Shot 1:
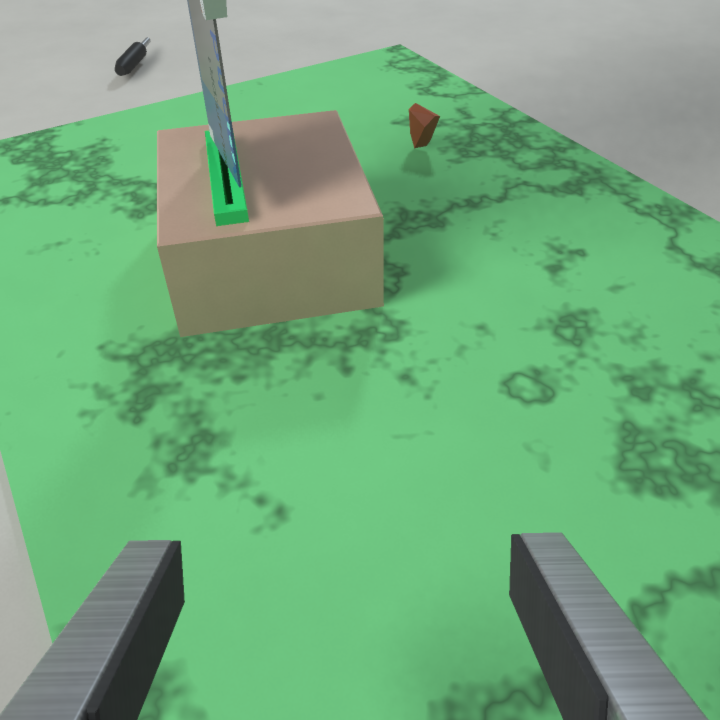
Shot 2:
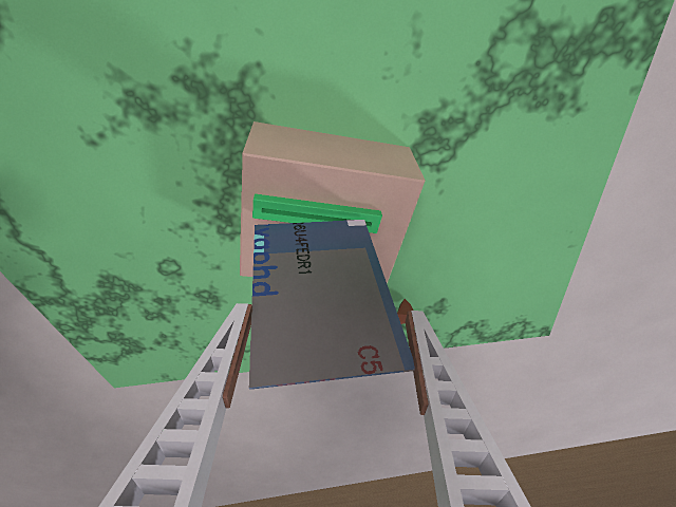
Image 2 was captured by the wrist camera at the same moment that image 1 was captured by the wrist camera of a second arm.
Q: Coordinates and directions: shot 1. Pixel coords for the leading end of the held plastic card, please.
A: (224, 159)
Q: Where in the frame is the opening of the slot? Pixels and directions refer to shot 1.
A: (224, 166)
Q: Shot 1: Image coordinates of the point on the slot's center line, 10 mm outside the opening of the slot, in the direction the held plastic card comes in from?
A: (219, 140)
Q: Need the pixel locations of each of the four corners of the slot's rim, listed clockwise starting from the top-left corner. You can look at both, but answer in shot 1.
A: (215, 133), (222, 132), (233, 203), (225, 204)
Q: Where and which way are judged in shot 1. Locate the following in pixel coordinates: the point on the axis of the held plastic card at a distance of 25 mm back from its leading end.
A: (213, 88)
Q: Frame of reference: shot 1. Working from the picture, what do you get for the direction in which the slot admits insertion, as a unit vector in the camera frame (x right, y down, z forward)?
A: [0.03, 0.73, 0.68]
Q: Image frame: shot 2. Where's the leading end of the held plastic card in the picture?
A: (310, 222)
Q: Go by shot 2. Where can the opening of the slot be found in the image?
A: (317, 217)
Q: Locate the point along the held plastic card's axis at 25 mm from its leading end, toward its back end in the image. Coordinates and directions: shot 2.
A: (315, 255)
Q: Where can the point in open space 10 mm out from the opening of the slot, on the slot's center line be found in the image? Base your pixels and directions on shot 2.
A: (318, 229)
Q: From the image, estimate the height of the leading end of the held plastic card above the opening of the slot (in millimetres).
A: 4.2
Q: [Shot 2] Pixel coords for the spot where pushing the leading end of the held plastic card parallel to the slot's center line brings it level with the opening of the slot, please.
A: (310, 217)
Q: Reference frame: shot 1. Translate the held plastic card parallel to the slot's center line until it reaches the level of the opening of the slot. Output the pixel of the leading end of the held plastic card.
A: (226, 170)
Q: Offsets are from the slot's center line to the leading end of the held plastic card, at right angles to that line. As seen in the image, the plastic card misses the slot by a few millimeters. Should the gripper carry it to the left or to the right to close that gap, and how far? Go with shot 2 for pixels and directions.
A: To the right, 3.6 mm
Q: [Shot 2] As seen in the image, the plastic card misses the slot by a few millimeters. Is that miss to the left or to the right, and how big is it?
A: To the left, 3.6 mm
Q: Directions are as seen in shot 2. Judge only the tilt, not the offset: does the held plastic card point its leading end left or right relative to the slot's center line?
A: Left
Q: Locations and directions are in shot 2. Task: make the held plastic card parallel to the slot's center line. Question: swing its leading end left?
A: No
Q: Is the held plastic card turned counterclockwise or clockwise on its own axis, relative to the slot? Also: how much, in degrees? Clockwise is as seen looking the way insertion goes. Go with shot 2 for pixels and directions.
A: 8 degrees counterclockwise
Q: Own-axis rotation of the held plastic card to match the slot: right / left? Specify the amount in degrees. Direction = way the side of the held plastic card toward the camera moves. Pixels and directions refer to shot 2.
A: 8 degrees right
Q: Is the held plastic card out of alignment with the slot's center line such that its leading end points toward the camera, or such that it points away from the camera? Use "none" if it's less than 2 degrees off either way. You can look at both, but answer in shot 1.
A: Toward
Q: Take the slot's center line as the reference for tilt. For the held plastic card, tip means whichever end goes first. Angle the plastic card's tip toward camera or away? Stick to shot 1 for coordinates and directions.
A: away
